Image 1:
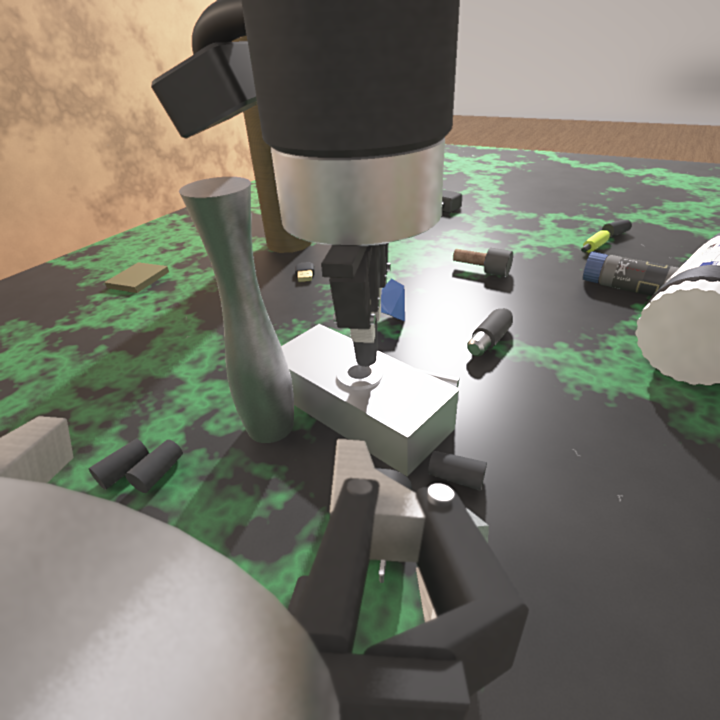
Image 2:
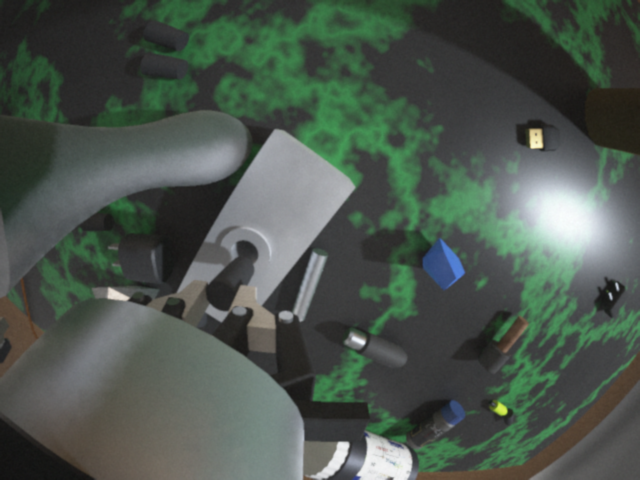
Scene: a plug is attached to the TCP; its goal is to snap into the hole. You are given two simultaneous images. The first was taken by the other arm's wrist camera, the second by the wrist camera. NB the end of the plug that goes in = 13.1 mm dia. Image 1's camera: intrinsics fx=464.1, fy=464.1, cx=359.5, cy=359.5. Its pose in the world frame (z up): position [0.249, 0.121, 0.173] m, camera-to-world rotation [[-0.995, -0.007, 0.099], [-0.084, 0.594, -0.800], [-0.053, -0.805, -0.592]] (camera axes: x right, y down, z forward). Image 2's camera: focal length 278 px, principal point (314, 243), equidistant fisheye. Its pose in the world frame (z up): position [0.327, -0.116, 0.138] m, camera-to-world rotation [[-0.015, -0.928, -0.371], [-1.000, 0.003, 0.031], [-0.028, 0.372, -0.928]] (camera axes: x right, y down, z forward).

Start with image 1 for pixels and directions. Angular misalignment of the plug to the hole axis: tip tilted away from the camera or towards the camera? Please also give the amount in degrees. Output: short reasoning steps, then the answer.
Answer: Tip at (366, 359)
10 mm back along its center line: (365, 345)
If it were straight, that would be at (365, 344)
The difference has a component of 1.0 px towards the camera
At about 1.08 px/mm, that's 1.0 / 1.08 = 0.9 mm
Its tail end leans asin(0.9 / 10) = 5° that way, so its tip points away from the camera
Answer: 5 deg away
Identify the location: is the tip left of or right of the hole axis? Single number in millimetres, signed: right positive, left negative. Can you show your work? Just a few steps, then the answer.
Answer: Tip at (366, 359), hole at (359, 371)
Gap along the axis ≈ 7.7 mm
Pushed straight in, it lands at (366, 370)
Its miss has a component of 7.2 px right
Scale that way ≈ 1.83 px/mm
Offset = 7.2 / 1.83 = 3.9 mm
Answer: 3.9
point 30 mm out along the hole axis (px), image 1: (356, 324)
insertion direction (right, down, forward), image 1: [0.05, 0.80, 0.59]
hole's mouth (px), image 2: (244, 253)
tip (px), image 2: (242, 267)
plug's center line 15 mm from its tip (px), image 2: (230, 283)
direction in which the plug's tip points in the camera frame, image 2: [0.12, -0.37, 0.92]
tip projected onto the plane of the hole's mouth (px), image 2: (246, 260)
